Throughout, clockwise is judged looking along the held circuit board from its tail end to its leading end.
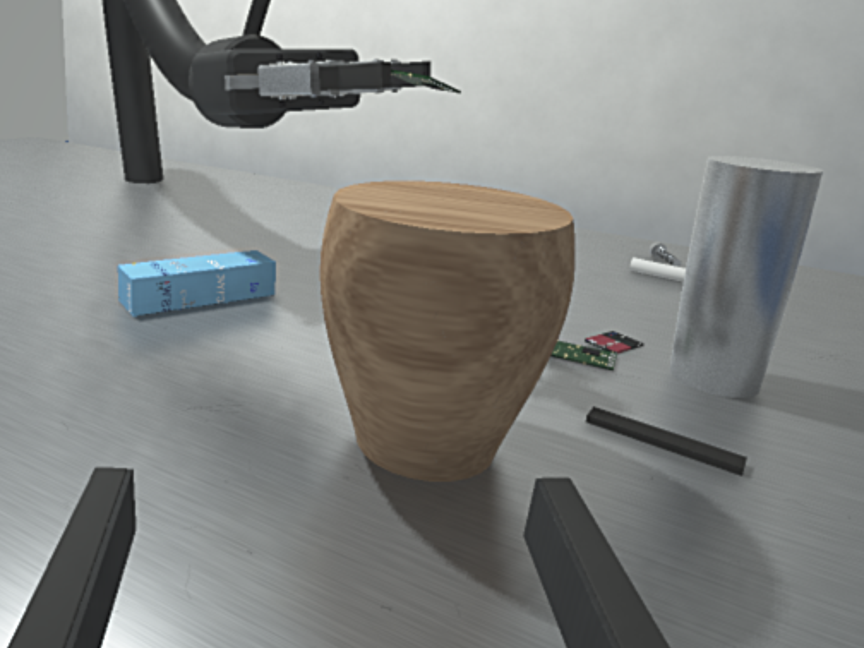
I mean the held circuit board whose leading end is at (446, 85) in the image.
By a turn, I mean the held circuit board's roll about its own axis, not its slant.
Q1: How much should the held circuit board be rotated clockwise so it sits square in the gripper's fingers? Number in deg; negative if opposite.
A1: 19
